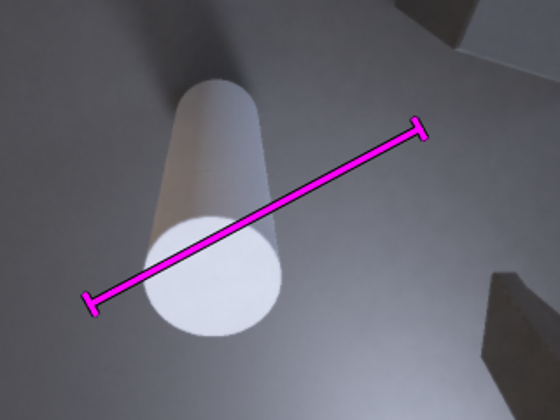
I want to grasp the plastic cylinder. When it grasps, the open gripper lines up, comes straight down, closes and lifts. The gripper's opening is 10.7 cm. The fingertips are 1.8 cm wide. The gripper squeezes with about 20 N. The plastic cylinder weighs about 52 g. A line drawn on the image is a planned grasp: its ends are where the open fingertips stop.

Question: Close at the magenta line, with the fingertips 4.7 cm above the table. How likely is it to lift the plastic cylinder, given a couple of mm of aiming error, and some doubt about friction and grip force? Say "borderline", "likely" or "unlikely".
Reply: likely
